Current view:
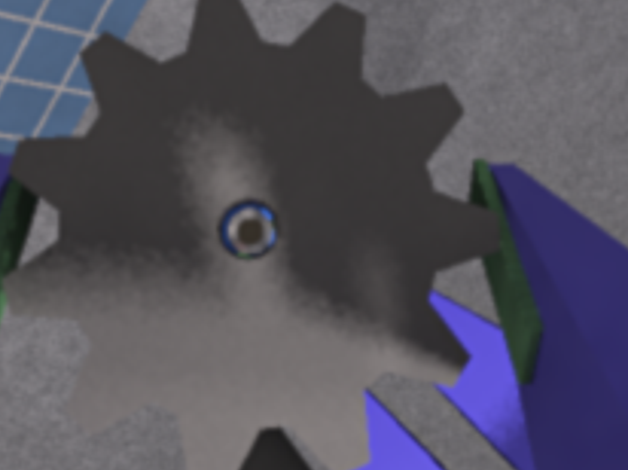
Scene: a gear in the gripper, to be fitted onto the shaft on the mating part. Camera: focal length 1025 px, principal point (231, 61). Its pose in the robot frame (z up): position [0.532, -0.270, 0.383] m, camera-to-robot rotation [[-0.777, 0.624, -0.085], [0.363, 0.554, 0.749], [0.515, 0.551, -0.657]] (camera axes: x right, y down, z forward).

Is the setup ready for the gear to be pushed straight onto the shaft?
Yes. It's lined up and straight, so push it straight on.

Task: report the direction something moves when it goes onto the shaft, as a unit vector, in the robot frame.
[0.00, 0.85, -0.53]

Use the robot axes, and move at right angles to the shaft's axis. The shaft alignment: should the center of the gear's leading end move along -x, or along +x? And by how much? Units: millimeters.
0 mm

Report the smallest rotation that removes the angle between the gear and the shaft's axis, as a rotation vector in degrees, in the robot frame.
[0, 0, 0]

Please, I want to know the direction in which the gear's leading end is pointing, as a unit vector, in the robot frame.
[0.01, 0.84, -0.54]

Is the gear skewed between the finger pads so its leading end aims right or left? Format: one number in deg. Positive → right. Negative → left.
0
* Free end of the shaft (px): (250, 231)
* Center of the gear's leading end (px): (248, 230)
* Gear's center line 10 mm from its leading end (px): (248, 229)
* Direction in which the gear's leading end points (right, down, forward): [0.02, 0.17, 0.98]
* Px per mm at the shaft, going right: 7.8

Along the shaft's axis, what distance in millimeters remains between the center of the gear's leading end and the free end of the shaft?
Hard to tell when looking along the axis: roughly 6 to 20 mm. A look from the side would settle it.
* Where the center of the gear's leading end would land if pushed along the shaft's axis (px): (250, 231)
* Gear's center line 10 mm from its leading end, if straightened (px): (247, 229)
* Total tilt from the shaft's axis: 1 deg
